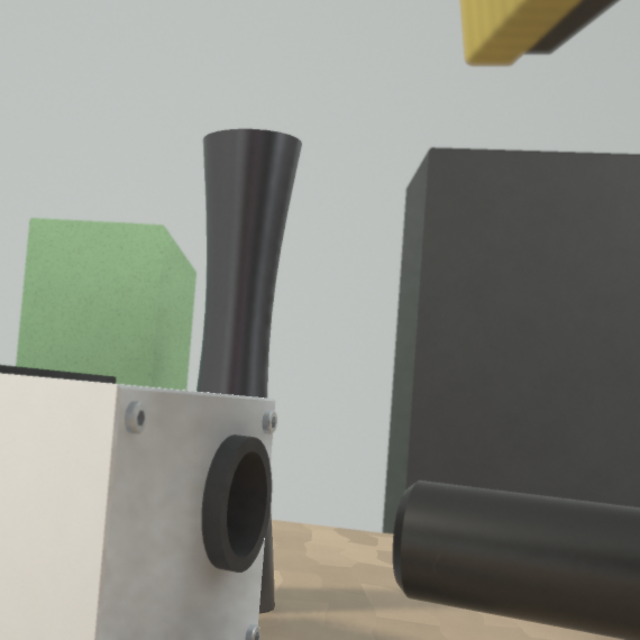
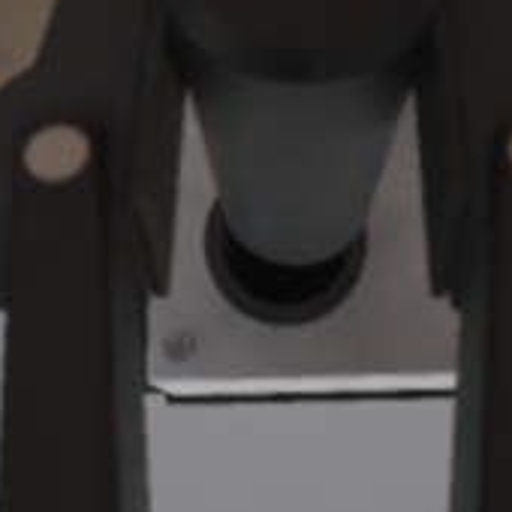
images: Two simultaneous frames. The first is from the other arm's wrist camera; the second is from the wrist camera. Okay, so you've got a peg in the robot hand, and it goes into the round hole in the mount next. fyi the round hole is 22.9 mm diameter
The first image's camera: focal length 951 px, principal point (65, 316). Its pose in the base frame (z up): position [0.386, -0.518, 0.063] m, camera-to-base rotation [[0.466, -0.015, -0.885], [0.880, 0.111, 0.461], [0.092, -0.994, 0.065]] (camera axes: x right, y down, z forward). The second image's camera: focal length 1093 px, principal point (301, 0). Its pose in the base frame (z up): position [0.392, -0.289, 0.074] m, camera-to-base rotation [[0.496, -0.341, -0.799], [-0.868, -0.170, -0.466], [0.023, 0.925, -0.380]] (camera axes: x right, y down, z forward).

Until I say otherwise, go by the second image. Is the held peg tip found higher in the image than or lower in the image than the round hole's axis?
Higher
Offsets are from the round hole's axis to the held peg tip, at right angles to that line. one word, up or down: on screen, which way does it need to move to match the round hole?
down
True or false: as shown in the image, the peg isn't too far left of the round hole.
True
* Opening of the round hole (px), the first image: (247, 504)
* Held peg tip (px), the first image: (404, 537)
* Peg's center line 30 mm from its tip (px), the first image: (578, 564)
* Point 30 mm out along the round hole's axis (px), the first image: (390, 526)
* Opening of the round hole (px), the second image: (285, 239)
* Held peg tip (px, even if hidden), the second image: (295, 189)
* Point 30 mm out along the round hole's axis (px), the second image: (283, 203)
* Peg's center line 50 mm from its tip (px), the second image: (298, 89)
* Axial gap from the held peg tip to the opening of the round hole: 33.4 mm
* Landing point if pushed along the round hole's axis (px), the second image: (296, 231)
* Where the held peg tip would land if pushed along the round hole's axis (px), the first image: (243, 511)
